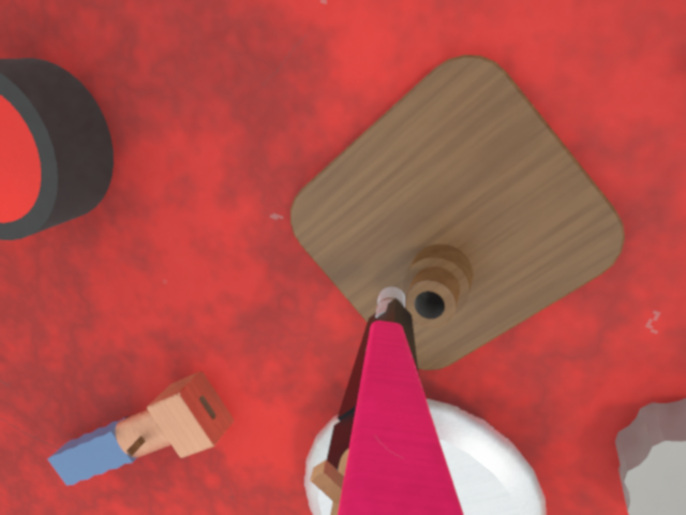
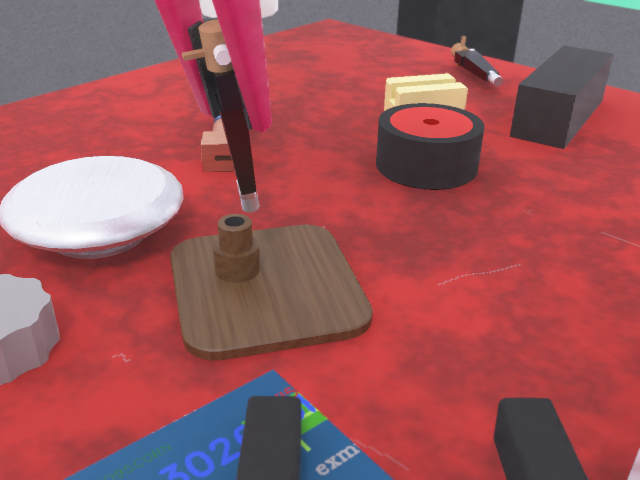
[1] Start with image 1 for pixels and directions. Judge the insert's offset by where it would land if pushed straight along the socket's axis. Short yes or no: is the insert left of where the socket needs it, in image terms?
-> Yes
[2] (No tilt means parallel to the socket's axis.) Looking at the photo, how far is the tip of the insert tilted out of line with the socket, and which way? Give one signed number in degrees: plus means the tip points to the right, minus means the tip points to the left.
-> -10°
